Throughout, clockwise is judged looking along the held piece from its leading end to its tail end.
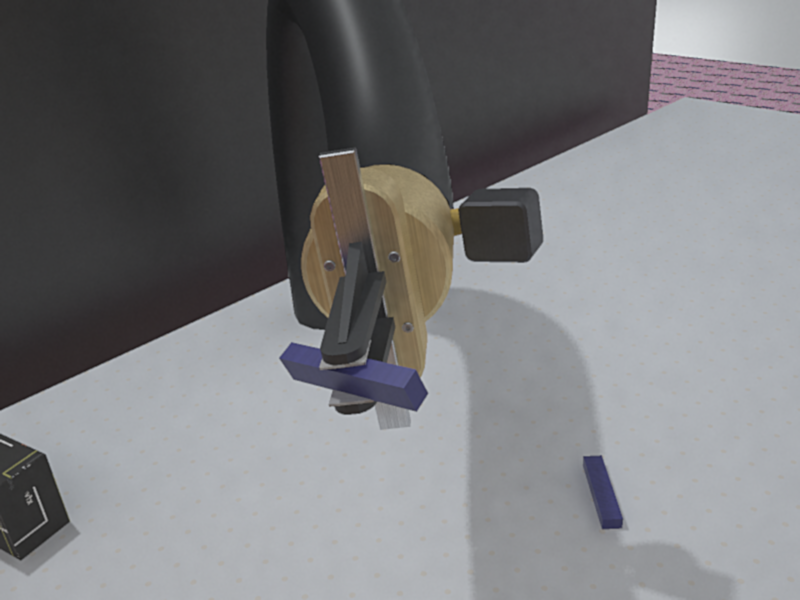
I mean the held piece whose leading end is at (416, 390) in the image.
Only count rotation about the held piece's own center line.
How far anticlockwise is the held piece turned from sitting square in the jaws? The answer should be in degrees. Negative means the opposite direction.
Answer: 19
